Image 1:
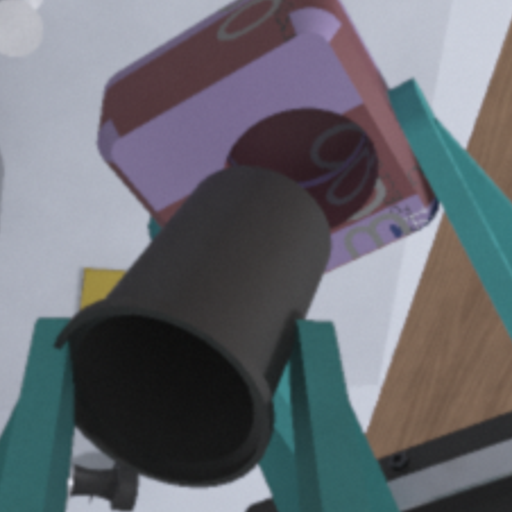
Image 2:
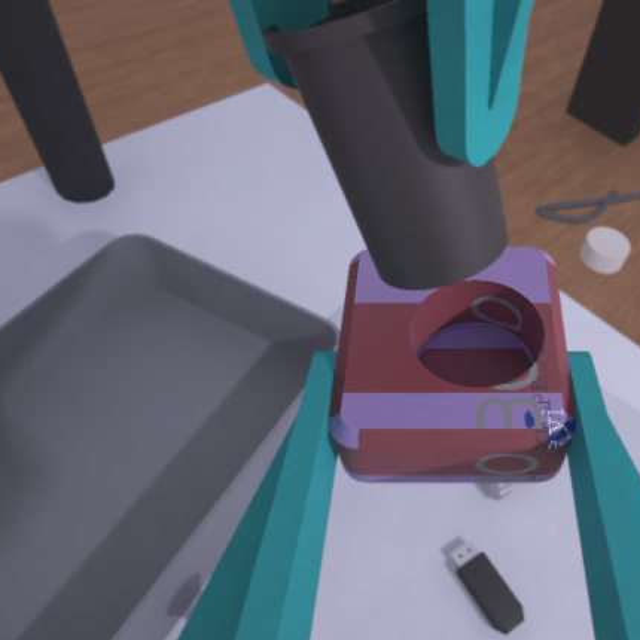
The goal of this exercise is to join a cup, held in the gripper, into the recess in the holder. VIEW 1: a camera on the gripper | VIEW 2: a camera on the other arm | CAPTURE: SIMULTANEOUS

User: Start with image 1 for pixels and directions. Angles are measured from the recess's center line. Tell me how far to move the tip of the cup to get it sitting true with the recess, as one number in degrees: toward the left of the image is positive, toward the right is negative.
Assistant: 20°
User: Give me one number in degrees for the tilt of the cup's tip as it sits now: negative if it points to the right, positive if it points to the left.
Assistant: -20°
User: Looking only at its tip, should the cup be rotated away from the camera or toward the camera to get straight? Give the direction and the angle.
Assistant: Toward the camera, 9°
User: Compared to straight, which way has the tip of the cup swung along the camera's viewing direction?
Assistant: Away from the camera
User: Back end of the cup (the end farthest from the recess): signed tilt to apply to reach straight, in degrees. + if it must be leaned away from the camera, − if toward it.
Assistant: 9°
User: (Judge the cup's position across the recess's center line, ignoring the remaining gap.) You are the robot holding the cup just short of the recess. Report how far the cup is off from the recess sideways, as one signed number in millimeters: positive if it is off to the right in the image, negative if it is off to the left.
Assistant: -8 mm
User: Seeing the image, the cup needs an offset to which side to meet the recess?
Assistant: The right
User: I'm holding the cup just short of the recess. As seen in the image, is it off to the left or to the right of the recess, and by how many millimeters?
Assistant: To the left, 8 mm
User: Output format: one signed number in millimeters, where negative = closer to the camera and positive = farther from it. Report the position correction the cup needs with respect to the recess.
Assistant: 2
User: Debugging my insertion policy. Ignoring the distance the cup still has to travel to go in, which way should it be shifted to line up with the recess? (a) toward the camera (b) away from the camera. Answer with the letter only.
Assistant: b
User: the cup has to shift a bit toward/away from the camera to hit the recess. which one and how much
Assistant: away, 2 mm
